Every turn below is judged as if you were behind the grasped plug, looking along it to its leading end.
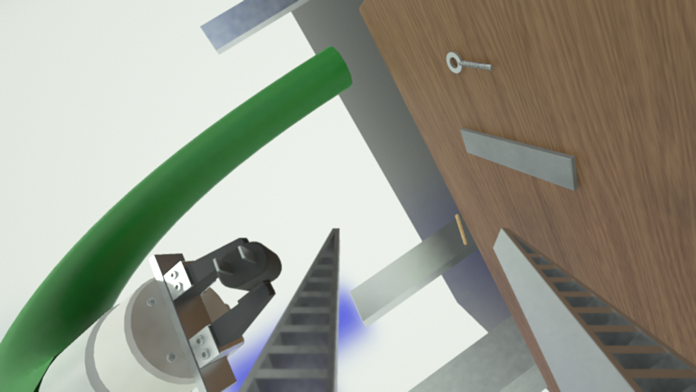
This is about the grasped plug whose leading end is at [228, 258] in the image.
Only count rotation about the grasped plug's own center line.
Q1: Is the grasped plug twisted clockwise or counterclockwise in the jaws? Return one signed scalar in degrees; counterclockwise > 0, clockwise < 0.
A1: +5
